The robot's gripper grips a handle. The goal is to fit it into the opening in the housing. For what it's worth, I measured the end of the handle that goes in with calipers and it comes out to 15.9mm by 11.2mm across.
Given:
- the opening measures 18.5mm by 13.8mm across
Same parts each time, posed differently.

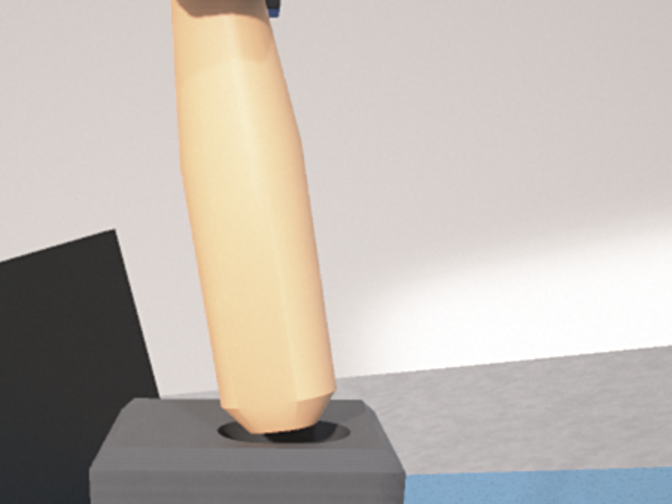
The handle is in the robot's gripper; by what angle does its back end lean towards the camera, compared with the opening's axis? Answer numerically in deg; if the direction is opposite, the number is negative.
-4

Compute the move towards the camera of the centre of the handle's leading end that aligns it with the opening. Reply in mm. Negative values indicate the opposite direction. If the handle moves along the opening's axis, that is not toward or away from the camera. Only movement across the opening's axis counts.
-2

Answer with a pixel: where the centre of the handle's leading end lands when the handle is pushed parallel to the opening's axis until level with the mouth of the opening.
(282, 433)

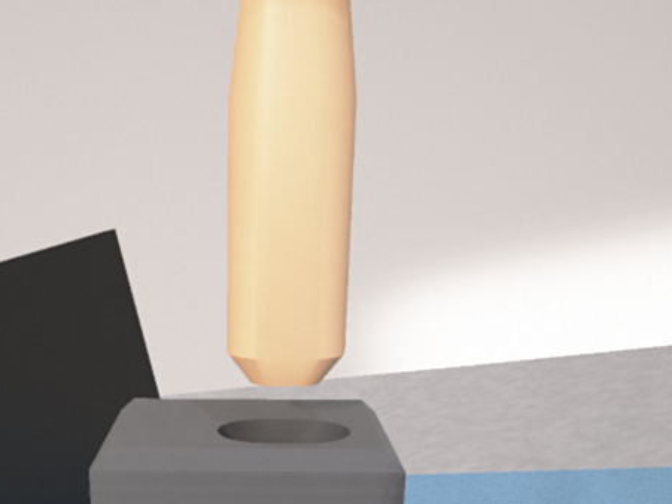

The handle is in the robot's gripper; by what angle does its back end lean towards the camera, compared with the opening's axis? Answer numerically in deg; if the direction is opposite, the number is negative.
0

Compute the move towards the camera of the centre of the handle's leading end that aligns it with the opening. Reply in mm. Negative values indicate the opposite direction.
0

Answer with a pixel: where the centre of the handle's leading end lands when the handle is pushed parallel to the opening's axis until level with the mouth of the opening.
(283, 430)

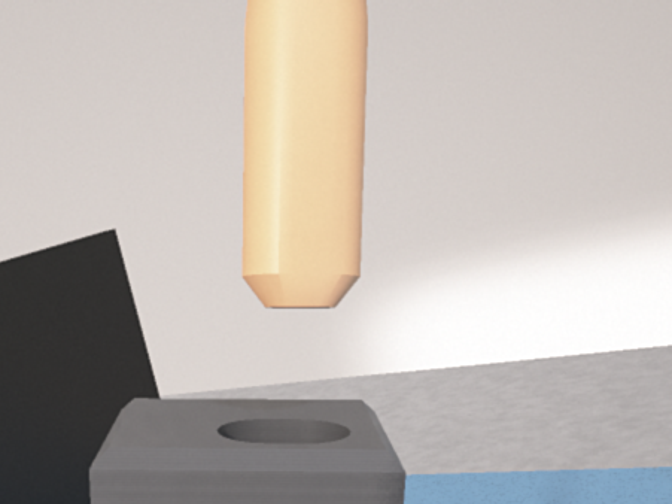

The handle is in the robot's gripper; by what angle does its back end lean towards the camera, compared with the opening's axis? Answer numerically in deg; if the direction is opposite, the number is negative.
-10

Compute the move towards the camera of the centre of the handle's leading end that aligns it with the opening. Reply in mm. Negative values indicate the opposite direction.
2

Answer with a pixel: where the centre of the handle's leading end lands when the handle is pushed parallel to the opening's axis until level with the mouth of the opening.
(296, 426)

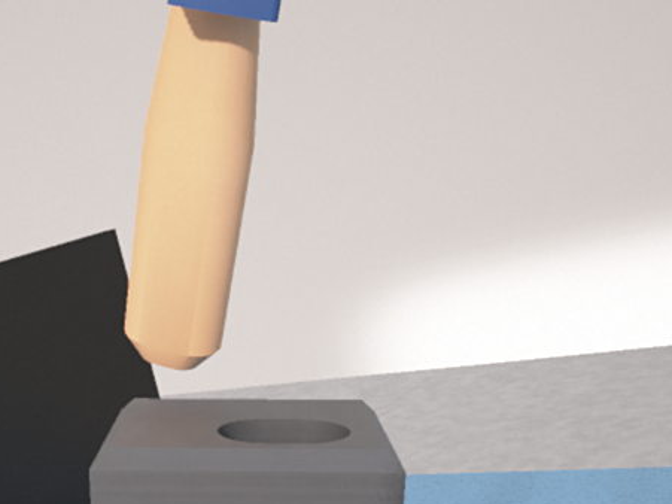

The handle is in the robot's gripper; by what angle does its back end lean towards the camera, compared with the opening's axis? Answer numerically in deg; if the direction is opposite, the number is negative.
17

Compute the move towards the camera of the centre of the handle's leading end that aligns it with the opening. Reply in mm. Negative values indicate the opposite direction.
28

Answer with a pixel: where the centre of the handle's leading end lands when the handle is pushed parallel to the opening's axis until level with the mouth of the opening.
(170, 389)

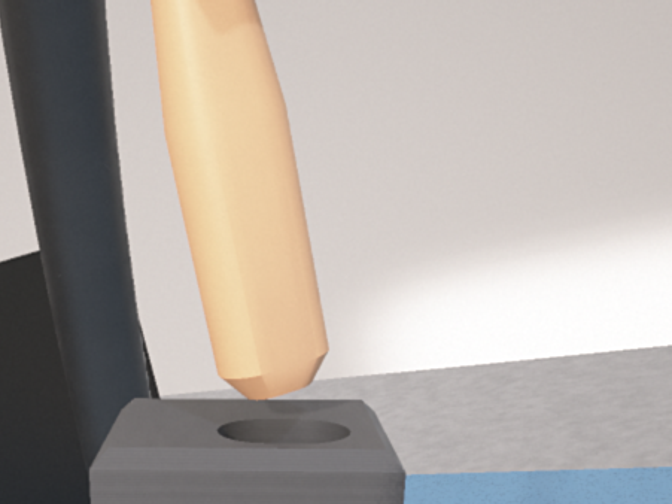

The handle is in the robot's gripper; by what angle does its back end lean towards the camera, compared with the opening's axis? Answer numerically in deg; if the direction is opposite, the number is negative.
3

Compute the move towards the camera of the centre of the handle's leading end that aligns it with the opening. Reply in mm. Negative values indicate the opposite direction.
2

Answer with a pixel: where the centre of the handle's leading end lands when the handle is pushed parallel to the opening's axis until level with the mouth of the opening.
(278, 426)

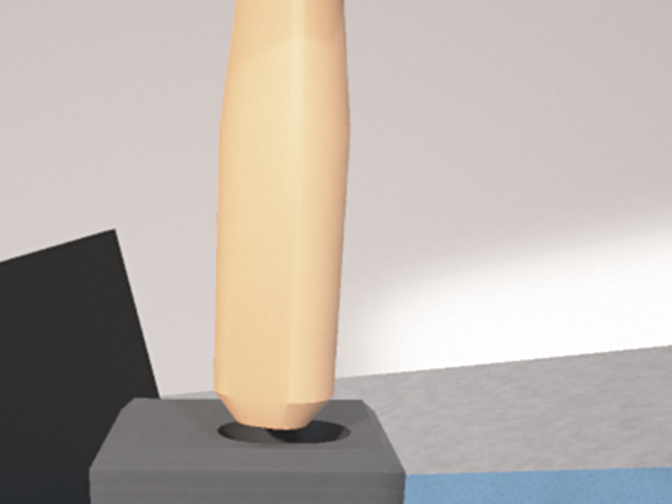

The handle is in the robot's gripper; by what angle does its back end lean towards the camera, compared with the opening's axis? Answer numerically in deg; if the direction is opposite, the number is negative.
0

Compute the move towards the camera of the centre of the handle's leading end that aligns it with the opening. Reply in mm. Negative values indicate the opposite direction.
-7

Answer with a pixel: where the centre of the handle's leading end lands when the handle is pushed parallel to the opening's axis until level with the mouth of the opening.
(271, 442)

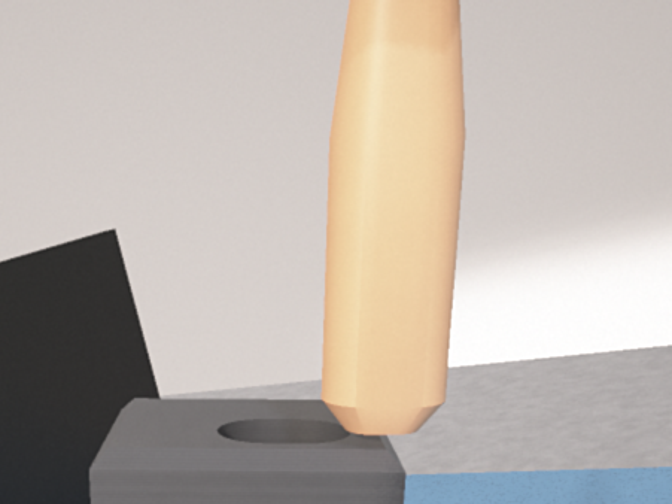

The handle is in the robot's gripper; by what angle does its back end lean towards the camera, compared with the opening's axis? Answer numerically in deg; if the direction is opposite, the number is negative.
0

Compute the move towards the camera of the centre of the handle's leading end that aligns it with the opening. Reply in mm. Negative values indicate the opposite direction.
-6

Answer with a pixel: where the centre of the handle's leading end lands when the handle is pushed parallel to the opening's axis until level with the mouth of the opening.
(380, 444)

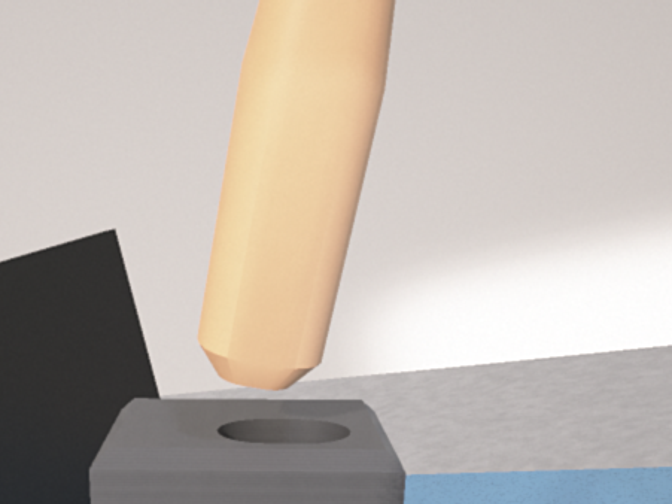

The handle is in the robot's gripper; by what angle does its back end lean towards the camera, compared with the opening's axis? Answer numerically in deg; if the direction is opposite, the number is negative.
10

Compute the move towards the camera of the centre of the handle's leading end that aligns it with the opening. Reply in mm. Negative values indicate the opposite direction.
-9

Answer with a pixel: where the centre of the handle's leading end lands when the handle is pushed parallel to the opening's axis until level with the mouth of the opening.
(253, 447)
